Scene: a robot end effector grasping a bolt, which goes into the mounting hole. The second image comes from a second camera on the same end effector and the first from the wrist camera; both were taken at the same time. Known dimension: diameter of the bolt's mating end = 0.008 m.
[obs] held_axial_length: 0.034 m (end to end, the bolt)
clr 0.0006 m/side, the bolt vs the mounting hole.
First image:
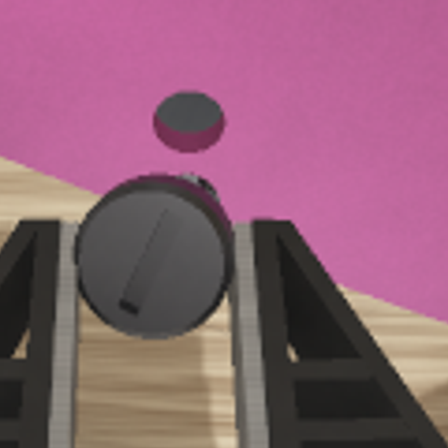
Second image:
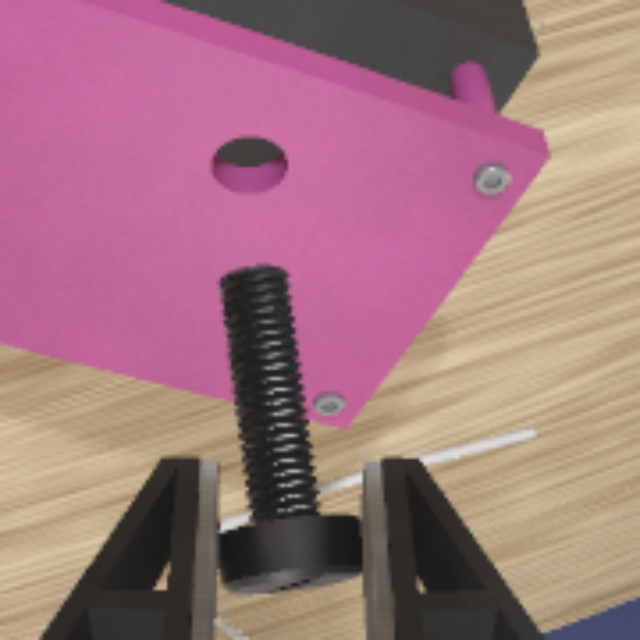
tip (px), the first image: (187, 206)
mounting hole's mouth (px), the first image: (189, 122)
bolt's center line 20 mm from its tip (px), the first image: (168, 236)
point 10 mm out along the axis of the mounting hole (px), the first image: (188, 164)
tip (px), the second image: (253, 276)
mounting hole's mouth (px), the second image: (249, 166)
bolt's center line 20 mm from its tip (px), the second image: (277, 453)
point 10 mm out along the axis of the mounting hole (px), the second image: (251, 223)
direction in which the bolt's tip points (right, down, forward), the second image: [-0.13, -0.92, 0.36]
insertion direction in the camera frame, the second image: [-0.04, -0.69, 0.73]
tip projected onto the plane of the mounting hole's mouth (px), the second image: (249, 164)
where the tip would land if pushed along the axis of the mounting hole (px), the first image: (189, 123)

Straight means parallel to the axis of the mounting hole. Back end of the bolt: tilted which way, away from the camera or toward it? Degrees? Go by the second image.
Away from the camera, 25°

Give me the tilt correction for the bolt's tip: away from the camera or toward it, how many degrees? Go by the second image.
Away from the camera, 25°

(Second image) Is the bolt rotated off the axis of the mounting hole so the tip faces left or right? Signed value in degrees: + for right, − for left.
-5

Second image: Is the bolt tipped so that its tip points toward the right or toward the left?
Its tip points toward the left.
